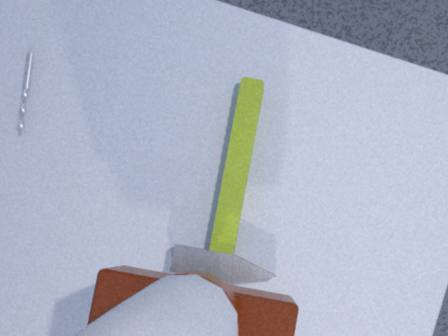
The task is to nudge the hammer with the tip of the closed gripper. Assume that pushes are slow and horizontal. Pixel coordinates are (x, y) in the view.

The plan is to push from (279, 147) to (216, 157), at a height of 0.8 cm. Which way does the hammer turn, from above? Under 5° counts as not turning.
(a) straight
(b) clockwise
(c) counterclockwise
c
